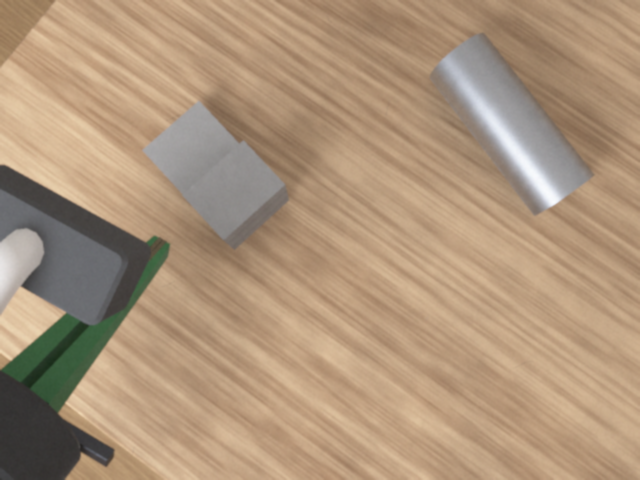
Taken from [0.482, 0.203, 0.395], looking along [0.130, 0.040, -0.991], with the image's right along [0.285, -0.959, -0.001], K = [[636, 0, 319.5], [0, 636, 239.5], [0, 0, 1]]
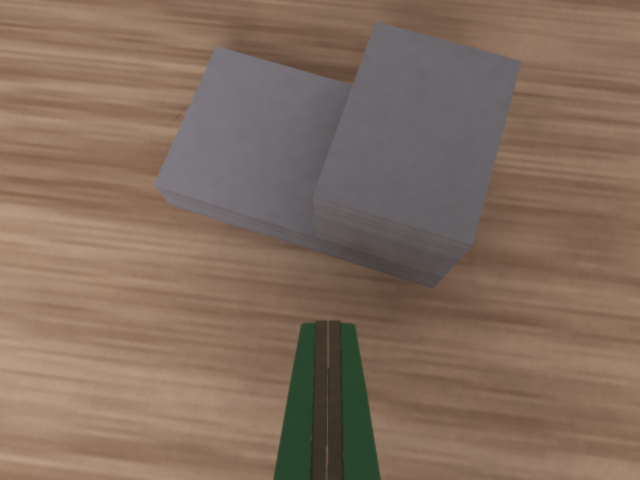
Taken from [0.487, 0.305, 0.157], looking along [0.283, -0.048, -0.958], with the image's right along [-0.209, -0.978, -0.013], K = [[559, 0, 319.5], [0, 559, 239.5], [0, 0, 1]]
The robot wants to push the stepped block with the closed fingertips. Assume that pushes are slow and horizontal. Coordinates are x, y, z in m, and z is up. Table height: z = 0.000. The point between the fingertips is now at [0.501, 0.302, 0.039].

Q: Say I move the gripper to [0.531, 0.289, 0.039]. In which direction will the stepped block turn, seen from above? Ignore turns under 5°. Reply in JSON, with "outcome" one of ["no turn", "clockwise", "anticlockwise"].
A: {"outcome": "no turn"}
